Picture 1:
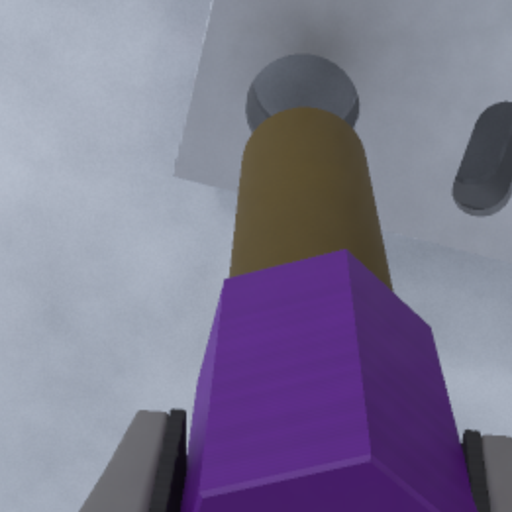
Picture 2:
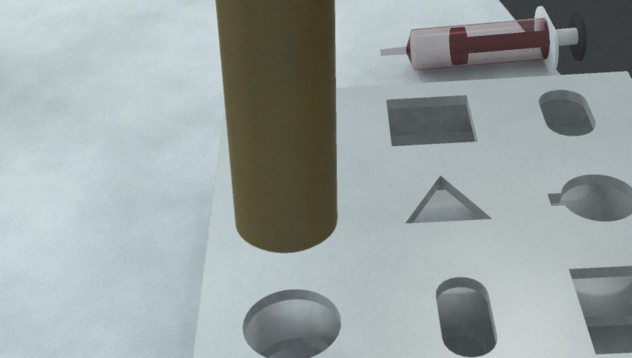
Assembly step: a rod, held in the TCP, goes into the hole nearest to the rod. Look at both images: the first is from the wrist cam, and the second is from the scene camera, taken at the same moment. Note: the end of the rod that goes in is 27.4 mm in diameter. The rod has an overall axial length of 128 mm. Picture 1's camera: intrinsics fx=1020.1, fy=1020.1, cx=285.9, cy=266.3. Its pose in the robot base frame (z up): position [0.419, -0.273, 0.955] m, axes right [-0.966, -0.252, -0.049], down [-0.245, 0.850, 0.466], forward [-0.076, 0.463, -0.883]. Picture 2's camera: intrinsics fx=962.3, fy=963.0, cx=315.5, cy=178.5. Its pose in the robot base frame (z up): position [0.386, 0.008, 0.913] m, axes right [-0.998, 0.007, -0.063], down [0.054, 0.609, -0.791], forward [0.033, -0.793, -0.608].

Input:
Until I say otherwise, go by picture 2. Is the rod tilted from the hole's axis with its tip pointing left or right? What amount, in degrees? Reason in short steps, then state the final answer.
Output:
Tip at x=286, y=223
50 mm back along its center line: x=278, y=58
If it were straight, that would be at x=269, y=62
The difference has a component of 9.3 px right
At about 4.2 px/mm, that's 9.3 / 4.2 = 2.2 mm
Its rear end leans asin(2.2 / 50) = 3° that way, so its tip points left
Answer: 3 degrees left
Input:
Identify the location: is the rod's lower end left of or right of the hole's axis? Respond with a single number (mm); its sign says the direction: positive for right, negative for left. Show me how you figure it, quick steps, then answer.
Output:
Tip at x=286, y=223, hole at x=291, y=323
Gap along the axis ≈ 37.6 mm
Pushed straight in, it lands at x=297, y=321
Its miss has a component of 5.4 px right
Scale that way ≈ 3.42 px/mm
Offset = 5.4 / 3.42 = 1.6 mm
Answer: +1.6
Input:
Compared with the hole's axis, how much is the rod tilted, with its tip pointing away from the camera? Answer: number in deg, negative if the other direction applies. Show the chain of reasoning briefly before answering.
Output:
Tip at x=286, y=223
50 mm back along its center line: x=278, y=58
If it were straight, that would be at x=269, y=62
The difference has a component of 3.5 px away from the camera
At about 2.14 px/mm, that's 3.5 / 2.14 = 1.6 mm
Its rear end leans asin(1.6 / 50) = 2° that way, so its tip points toward the camera
Answer: -2
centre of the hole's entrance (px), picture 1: x=302, y=109
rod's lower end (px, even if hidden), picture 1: x=304, y=165
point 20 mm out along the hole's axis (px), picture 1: x=299, y=138
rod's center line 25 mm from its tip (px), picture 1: x=306, y=210
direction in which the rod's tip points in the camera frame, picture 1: [0.00, -0.44, 0.90]
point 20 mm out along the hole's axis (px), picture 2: x=286, y=273
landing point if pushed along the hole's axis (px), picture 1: x=309, y=108
